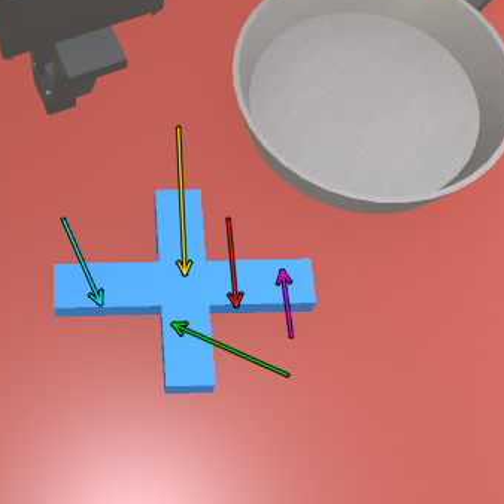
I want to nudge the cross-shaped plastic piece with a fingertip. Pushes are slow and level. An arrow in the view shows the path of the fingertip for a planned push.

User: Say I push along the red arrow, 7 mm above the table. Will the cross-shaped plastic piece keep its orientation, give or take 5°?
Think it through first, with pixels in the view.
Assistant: The push goes from (228, 219) to (236, 306).
In the view, it goes mostly down.
The center of mass is at (183, 287).
The push's line passes right of the center of mass.
Pushing down, right of the center of mass, turns it clockwise.
Answer: No.
